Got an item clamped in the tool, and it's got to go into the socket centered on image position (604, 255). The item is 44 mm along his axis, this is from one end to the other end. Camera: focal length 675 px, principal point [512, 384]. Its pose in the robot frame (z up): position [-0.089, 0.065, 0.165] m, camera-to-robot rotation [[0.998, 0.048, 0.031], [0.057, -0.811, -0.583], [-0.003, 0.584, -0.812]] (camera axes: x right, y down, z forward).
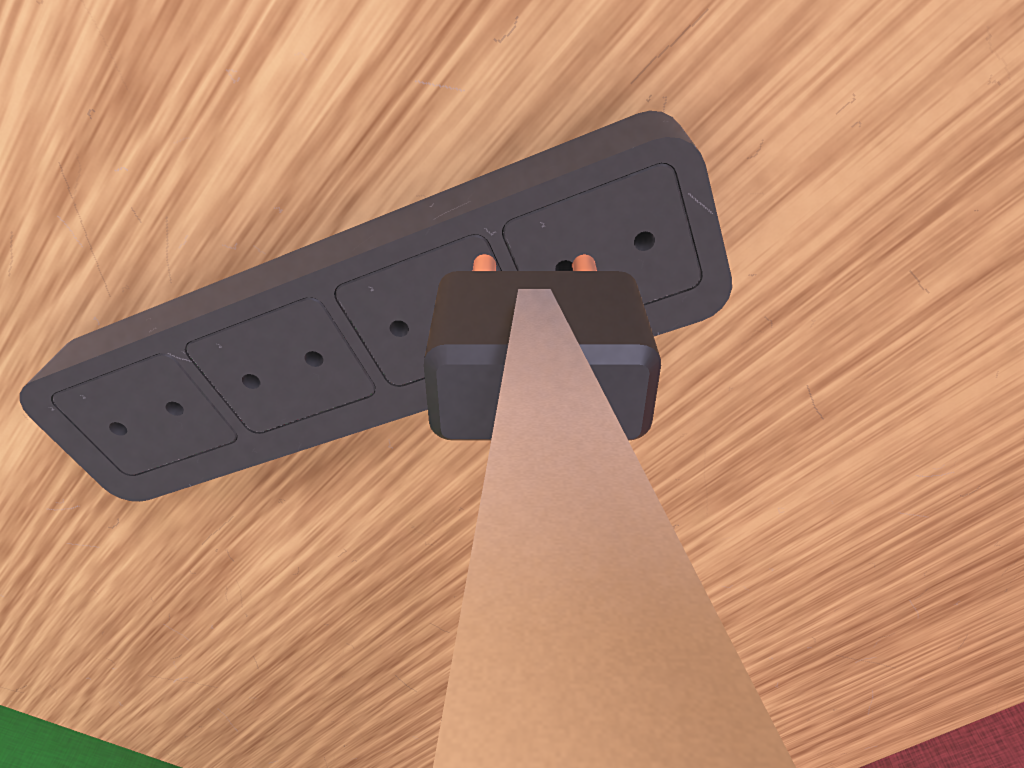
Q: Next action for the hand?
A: Turn the item 21.8 deg anticlockwise, as seen from its rear end. Move the item 15 mm to the right and 13 mm away from the viewer. Then push it straight in.
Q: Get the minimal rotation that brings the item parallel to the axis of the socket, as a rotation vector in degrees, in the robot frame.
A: [0, 0, 0]
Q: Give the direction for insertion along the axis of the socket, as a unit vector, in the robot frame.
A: [0.00, 0.00, -1.00]
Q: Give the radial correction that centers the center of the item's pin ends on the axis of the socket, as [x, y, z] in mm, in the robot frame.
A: [17.4, -8.6, 0.0]
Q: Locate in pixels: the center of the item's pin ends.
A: [534, 263]
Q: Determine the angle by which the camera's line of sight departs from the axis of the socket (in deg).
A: 26.0
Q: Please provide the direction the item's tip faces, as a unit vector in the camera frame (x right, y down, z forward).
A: [0.00, -0.58, 0.81]
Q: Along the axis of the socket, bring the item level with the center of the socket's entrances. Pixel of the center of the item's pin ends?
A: [531, 215]
